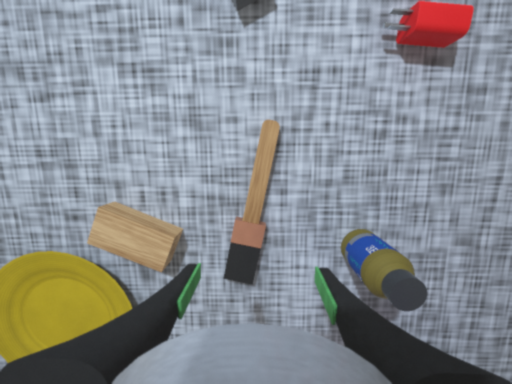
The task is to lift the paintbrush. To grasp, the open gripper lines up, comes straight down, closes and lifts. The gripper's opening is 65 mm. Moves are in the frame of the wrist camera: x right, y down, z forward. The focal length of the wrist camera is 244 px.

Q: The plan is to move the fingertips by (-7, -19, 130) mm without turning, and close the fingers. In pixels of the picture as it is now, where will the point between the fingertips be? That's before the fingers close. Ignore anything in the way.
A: (250, 216)

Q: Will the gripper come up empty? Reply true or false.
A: false
